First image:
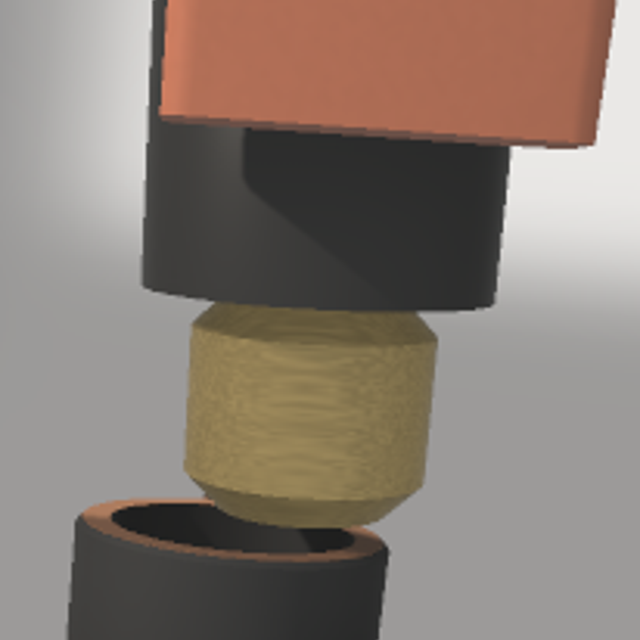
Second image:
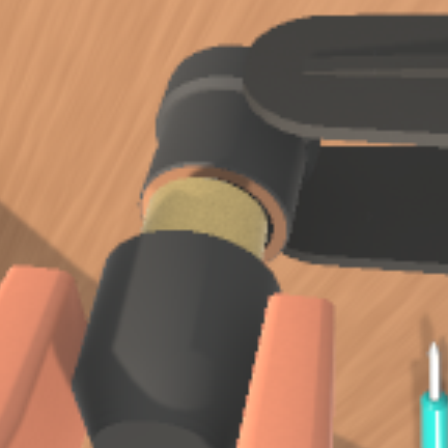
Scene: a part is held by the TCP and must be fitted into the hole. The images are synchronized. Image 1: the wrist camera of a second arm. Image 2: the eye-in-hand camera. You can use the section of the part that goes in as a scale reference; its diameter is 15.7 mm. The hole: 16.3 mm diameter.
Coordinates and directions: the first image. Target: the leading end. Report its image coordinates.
[300, 509]
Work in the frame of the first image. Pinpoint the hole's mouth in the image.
[232, 527]
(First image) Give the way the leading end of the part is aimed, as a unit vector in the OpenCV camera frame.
[-0.04, 0.95, 0.30]
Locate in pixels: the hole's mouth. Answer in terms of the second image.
[214, 220]
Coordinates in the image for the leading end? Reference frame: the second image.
[210, 207]
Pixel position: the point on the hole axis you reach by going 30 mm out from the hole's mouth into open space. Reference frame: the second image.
[163, 399]
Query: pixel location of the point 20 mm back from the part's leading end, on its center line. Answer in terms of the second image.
[184, 328]
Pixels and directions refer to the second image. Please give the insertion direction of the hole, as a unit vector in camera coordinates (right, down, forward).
[0.11, -0.78, 0.62]
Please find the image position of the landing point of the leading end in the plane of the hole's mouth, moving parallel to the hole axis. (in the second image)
[213, 198]
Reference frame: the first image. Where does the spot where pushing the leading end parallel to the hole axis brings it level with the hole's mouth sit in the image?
[297, 534]
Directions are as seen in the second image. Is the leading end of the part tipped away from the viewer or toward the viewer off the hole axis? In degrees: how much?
Toward, 1.6°
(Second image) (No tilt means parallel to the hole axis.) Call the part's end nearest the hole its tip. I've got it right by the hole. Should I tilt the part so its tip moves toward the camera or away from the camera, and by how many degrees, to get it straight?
Tip away from the camera, 1.6°
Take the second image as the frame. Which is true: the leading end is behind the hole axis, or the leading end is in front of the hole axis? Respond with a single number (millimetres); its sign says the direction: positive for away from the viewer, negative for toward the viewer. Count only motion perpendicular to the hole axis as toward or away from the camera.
-4.2
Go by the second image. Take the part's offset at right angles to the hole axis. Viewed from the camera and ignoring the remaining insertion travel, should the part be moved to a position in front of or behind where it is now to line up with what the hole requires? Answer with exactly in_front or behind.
behind
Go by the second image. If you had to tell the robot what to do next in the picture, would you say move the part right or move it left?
I'd say move it right.
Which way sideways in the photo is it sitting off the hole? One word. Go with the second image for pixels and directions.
left
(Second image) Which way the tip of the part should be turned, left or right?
It should be turned to the right.
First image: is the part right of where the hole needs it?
yes
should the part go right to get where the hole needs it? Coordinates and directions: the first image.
no
